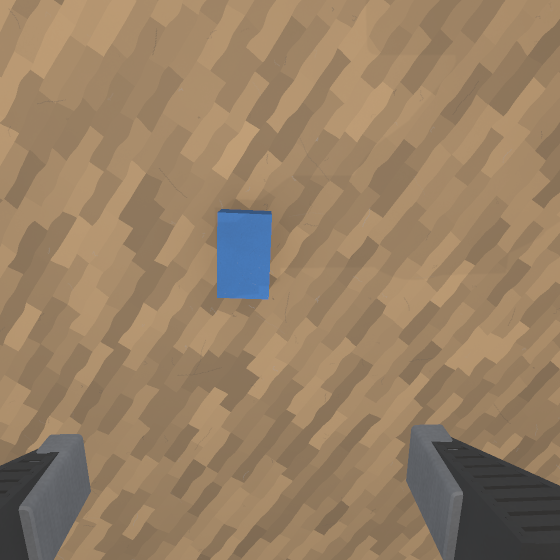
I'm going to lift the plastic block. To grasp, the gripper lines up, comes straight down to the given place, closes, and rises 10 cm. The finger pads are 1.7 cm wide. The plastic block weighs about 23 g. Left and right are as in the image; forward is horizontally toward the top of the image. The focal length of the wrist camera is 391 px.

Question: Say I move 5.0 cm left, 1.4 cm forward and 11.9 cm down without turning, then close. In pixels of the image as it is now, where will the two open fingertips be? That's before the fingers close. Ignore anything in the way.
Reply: (85, 292) and (247, 290)

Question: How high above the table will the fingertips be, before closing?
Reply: 0.7 cm

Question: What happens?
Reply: A finger hits the plastic block on the way in.

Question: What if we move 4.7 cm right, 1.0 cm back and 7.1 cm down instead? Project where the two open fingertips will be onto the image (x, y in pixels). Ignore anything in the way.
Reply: (261, 369) and (451, 365)

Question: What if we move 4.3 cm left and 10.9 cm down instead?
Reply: (93, 322) and (259, 319)
